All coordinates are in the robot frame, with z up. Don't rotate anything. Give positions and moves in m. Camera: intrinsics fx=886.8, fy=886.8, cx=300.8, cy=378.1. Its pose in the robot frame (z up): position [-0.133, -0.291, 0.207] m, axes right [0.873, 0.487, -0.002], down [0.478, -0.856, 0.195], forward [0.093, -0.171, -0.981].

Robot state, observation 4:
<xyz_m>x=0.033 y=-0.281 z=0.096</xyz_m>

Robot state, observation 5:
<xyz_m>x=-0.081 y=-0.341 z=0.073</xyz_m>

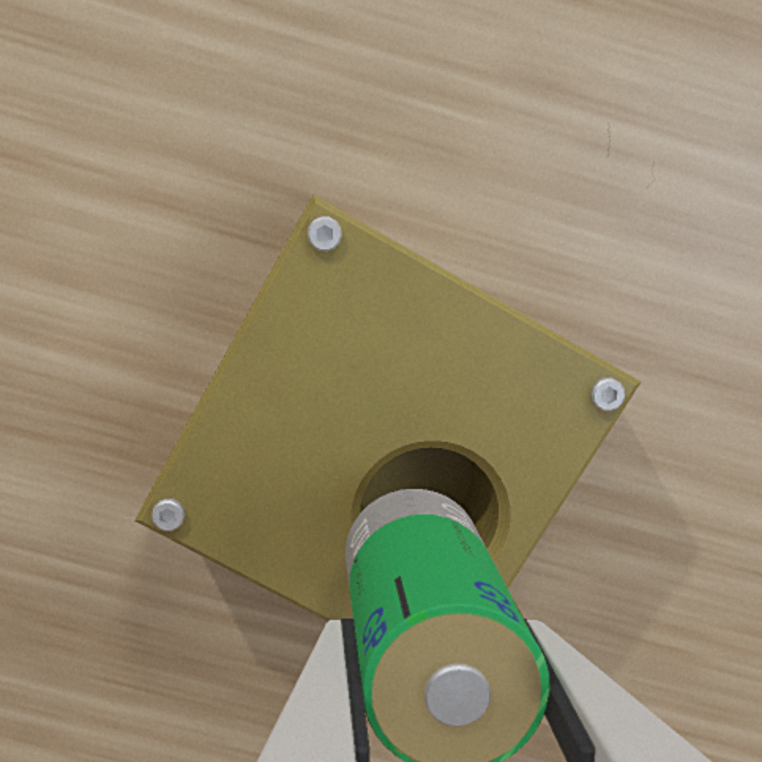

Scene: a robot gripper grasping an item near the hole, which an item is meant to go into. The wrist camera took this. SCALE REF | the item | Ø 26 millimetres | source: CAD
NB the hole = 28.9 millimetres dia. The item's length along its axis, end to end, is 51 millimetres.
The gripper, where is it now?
x=-0.081 y=-0.341 z=0.073
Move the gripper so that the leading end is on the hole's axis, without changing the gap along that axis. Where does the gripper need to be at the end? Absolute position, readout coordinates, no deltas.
x=-0.078 y=-0.336 z=0.073
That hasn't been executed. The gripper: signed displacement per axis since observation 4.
x=-0.114 y=-0.060 z=-0.023
